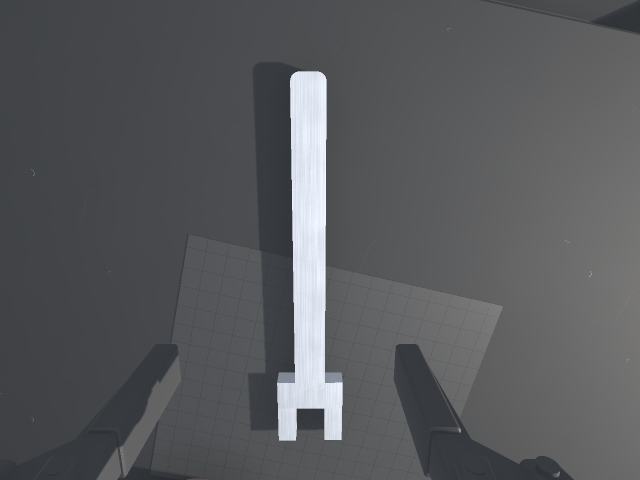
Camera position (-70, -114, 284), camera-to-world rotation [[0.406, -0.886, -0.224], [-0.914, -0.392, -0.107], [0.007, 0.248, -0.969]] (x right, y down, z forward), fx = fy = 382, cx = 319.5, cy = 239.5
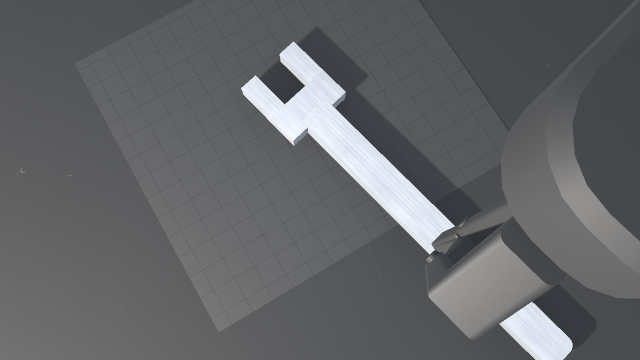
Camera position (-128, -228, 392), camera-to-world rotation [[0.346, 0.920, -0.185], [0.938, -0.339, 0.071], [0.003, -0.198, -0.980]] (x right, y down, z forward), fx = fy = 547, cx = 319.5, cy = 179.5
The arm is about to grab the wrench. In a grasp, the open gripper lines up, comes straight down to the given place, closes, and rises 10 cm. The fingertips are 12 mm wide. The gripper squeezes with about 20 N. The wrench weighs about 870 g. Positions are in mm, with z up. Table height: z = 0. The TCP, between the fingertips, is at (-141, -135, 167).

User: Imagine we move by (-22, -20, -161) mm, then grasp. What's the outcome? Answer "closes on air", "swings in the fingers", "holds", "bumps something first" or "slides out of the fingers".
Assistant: holds

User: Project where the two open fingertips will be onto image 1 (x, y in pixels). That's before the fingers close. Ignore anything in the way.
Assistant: (267, 278) and (363, 278)
